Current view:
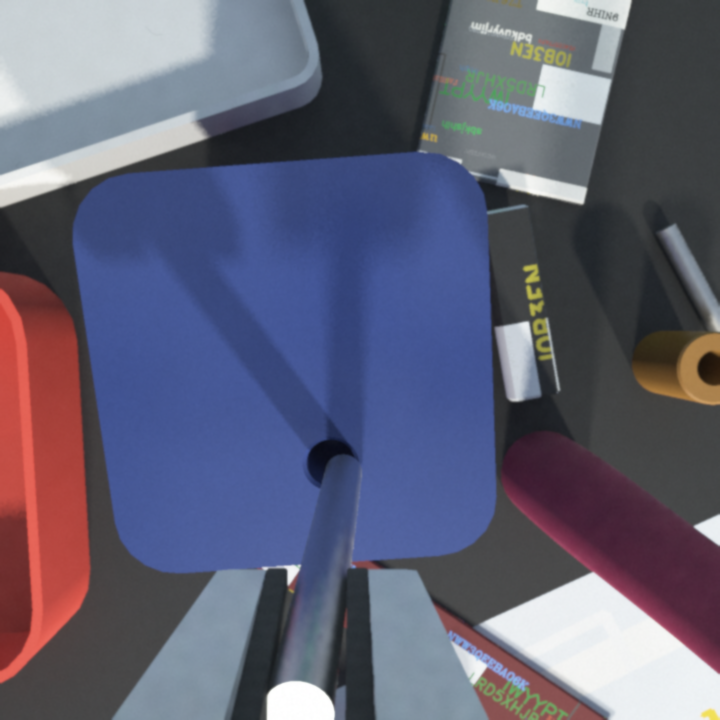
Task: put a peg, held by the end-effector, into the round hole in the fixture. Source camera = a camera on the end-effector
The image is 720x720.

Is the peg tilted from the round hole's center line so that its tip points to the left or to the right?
Right
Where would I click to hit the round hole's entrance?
[330, 464]
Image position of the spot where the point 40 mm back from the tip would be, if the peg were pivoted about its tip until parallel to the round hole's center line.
[339, 638]
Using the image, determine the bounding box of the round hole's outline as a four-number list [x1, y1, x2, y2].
[306, 440, 355, 487]
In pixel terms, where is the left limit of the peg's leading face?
[325, 470]
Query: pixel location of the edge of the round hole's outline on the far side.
[329, 487]
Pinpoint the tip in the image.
[343, 471]
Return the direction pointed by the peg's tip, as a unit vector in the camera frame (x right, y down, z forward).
[0.07, -0.24, 0.97]
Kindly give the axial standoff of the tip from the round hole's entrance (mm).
1.4 mm
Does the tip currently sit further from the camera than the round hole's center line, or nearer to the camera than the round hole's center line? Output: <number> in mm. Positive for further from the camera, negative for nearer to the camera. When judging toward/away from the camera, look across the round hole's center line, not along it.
0.6
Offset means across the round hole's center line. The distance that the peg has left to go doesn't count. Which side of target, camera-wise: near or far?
Far.
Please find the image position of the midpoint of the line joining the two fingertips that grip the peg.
[317, 585]
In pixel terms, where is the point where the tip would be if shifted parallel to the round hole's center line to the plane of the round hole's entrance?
[343, 468]
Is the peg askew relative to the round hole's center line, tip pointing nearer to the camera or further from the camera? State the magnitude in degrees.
Nearer, 4°
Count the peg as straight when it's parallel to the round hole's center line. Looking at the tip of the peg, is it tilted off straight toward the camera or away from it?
Toward
